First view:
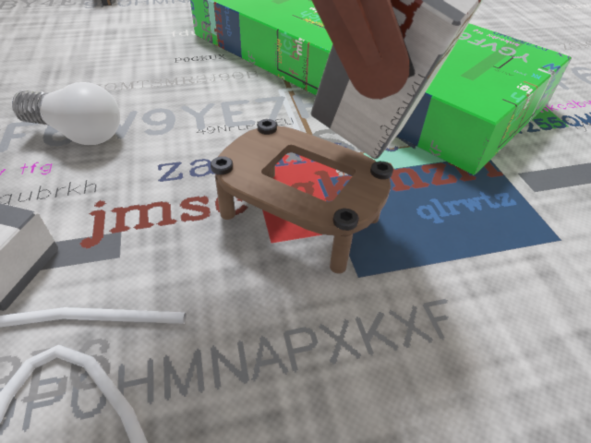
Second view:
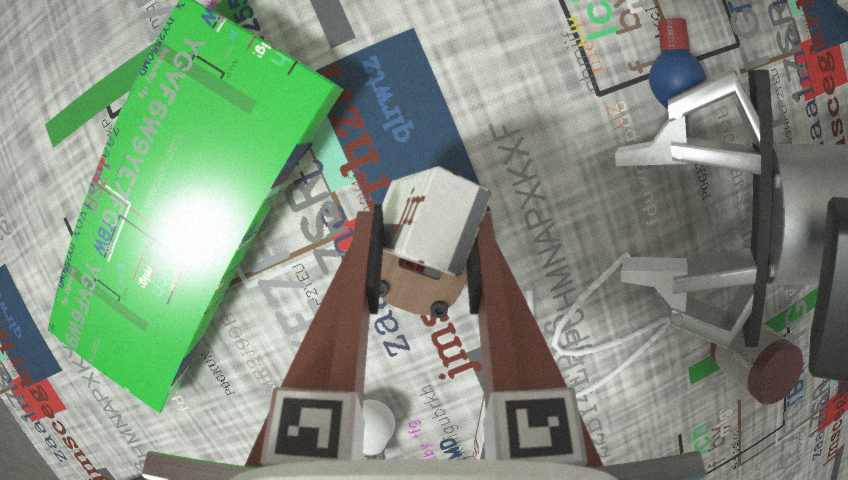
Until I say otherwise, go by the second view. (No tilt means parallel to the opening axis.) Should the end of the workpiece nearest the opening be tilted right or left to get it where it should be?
right
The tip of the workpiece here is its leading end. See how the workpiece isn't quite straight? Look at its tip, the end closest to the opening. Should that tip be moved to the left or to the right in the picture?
Right
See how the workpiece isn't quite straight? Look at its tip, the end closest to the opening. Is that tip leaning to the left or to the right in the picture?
Left
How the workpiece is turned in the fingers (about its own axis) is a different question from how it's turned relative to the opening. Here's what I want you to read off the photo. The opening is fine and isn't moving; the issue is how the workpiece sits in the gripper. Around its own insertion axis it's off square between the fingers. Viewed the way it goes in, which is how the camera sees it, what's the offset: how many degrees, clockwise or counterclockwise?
22 degrees clockwise
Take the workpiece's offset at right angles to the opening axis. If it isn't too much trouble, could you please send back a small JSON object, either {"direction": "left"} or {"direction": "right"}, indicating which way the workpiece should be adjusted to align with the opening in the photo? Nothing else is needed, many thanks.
{"direction": "right"}
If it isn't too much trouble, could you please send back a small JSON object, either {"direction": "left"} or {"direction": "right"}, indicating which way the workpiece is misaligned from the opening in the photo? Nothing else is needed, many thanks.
{"direction": "left"}
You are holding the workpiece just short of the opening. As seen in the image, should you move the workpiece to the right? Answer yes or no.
Yes
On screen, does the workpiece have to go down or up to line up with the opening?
Down
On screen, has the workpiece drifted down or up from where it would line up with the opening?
Up
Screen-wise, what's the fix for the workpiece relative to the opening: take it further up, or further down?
Take it further down on the screen.
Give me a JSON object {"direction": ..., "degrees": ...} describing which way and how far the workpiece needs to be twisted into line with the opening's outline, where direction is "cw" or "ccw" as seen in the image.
{"direction": "ccw", "degrees": 3}
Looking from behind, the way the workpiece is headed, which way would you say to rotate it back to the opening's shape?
Counterclockwise.
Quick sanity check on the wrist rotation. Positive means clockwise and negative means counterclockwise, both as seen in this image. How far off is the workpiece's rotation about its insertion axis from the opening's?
3°
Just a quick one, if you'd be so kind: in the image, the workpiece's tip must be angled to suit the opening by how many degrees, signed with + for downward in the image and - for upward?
-11°
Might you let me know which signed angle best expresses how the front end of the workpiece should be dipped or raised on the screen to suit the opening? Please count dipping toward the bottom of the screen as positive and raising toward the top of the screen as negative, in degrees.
-11°
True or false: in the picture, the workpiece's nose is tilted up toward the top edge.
False
